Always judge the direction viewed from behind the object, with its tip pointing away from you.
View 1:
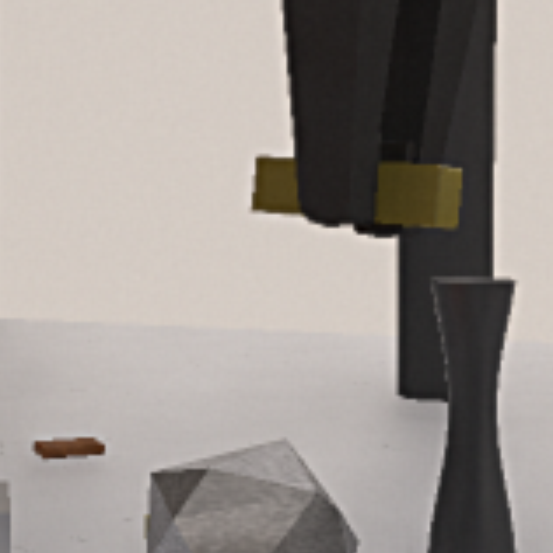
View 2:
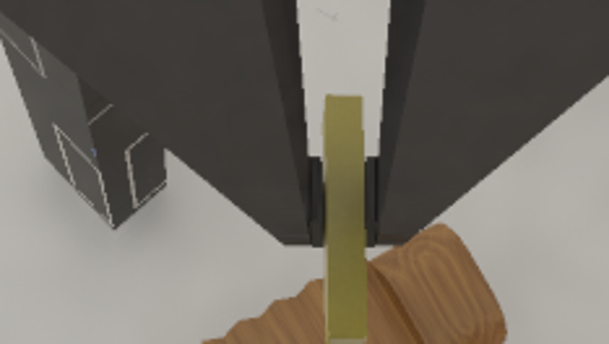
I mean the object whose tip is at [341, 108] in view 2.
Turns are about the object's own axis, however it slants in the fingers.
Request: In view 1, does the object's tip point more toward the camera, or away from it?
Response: toward
